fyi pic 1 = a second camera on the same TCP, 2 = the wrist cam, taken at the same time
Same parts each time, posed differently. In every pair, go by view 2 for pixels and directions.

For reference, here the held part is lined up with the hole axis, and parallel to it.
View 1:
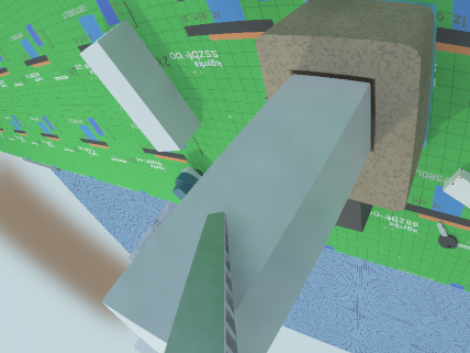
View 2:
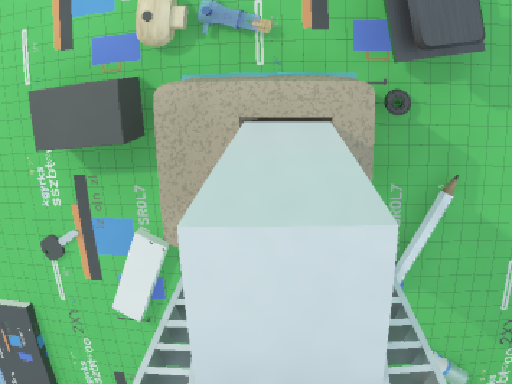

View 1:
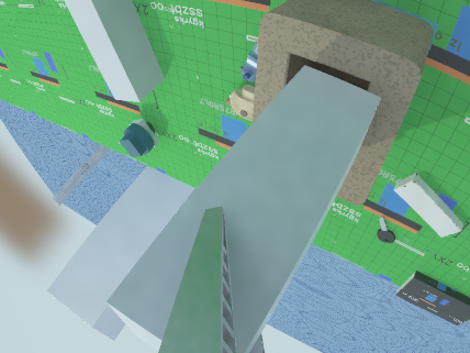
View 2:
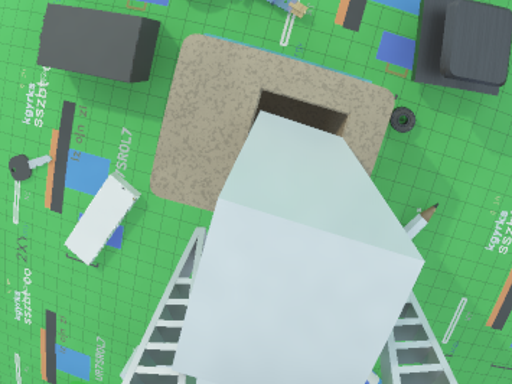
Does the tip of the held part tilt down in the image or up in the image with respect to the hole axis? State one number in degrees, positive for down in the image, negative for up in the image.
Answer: +1

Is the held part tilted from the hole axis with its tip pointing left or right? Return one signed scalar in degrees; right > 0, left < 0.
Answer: +2

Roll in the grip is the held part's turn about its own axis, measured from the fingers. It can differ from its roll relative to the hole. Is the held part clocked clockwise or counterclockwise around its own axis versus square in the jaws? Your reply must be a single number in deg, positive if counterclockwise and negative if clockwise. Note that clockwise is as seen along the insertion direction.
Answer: -19
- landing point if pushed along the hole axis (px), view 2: (287, 161)
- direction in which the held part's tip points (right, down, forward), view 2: [-0.02, -0.29, 0.96]

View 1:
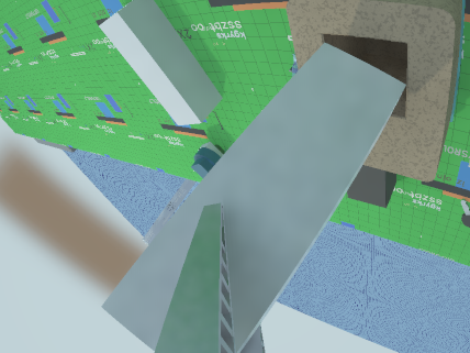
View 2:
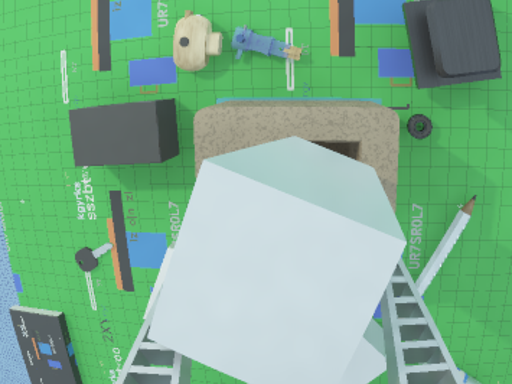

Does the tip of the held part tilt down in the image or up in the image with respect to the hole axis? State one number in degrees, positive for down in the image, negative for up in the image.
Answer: +5

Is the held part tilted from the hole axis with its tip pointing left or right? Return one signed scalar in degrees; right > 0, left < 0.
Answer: +6

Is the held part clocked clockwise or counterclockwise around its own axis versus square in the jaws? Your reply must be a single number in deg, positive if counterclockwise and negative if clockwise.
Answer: -21
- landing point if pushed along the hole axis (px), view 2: (317, 182)
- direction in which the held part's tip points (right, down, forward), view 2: [0.12, -0.16, 0.98]

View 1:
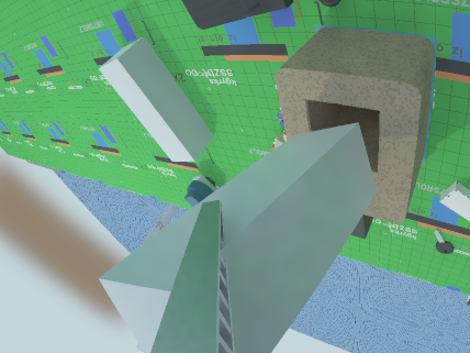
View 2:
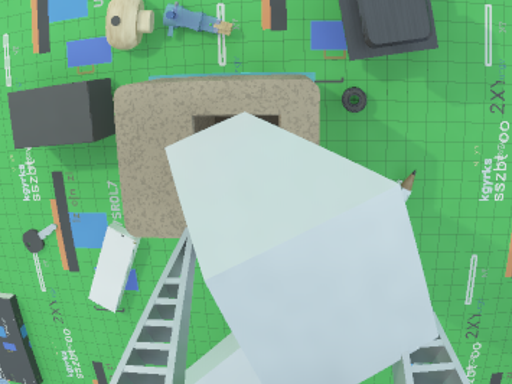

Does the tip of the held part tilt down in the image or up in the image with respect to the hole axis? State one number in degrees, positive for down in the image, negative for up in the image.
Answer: +1

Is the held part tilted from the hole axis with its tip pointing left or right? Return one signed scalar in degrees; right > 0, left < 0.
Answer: -17

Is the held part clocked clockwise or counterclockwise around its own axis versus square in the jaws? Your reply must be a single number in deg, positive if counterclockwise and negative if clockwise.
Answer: +21
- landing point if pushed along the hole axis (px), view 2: (226, 160)
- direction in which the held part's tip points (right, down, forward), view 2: [-0.31, -0.27, 0.91]
